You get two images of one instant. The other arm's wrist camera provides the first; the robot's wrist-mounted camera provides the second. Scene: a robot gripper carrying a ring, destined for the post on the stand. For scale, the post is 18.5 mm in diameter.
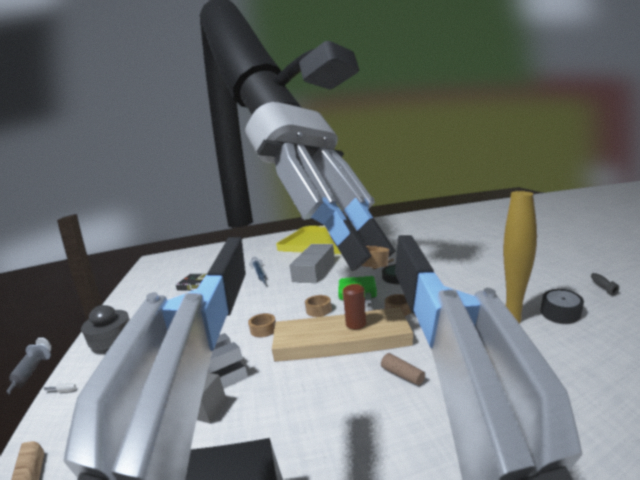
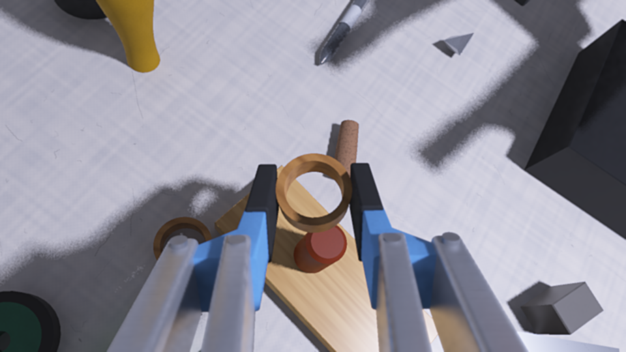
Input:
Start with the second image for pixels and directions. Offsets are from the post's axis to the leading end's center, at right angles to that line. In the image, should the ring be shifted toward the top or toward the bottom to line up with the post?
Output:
Toward the bottom
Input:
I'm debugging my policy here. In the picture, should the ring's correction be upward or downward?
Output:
Downward
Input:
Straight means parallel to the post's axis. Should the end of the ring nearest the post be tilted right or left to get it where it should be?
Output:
left
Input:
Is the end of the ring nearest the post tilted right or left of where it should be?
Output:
right
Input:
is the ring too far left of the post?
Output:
yes
